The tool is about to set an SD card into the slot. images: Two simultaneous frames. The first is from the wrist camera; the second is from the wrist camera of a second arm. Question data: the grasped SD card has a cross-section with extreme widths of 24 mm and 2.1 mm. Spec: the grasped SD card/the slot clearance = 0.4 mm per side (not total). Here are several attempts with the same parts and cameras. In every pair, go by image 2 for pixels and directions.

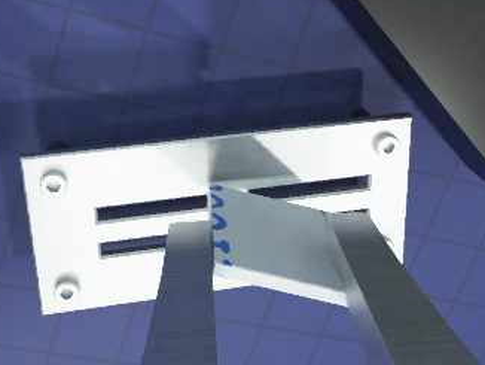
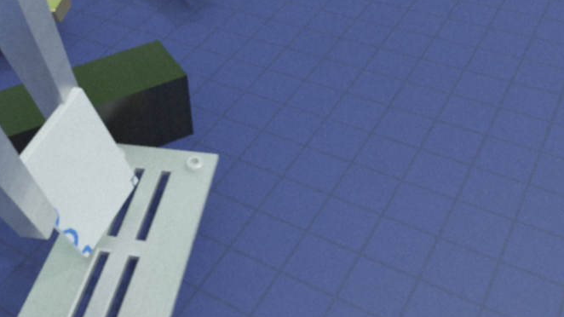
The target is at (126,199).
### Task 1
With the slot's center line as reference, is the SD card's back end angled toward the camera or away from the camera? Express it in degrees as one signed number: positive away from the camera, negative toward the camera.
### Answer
-2
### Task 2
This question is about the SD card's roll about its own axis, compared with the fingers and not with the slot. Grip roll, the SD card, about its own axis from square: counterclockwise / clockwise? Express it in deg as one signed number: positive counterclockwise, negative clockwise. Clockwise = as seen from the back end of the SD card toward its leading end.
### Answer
-17
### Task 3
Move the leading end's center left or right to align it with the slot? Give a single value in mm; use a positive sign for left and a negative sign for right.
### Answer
-5
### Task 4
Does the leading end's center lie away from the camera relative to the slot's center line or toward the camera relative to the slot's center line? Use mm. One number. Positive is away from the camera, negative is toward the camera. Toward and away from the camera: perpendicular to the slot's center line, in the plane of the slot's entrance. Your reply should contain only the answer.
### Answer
-8
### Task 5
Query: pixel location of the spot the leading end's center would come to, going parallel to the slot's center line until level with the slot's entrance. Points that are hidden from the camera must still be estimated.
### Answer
(113,225)

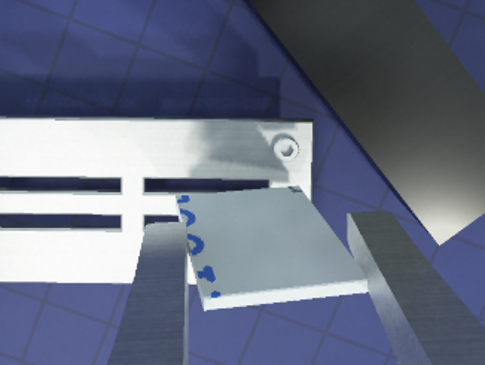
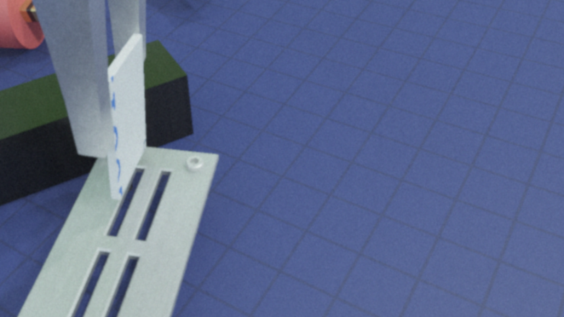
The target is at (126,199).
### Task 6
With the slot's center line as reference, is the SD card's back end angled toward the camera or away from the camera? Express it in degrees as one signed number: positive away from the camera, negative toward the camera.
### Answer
6
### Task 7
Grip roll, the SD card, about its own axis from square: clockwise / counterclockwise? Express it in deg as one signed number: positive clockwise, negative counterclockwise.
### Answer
2
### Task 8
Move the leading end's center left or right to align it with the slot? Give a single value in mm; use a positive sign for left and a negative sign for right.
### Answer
3
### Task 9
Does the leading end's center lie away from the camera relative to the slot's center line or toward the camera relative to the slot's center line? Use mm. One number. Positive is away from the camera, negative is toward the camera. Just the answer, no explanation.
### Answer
5
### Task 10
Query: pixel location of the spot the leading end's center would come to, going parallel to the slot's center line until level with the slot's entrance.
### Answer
(132,183)

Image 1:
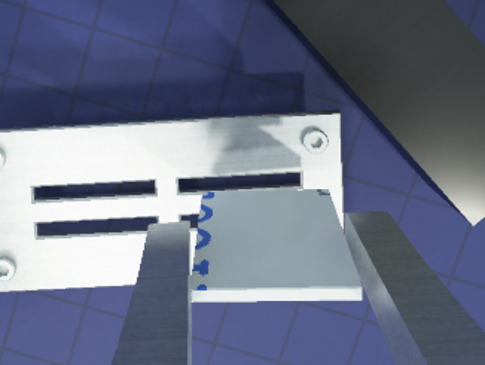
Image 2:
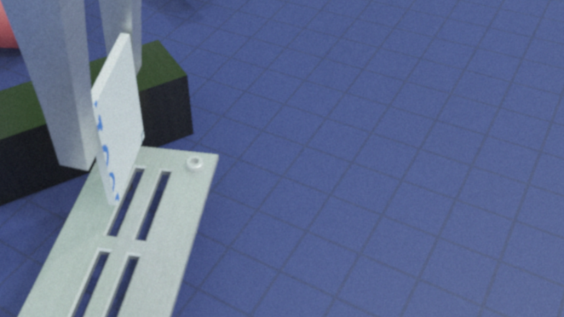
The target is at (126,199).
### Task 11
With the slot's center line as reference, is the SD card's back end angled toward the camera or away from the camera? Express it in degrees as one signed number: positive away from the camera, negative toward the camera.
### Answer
-6
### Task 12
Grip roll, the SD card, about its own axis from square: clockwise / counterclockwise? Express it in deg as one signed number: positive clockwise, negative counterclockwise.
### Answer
0
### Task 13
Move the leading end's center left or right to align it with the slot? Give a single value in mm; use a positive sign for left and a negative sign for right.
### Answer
2
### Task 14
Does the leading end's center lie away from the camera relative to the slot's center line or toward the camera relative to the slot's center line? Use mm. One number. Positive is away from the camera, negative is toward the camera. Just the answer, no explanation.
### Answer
4
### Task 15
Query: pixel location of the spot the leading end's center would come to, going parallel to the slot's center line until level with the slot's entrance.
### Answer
(131,187)
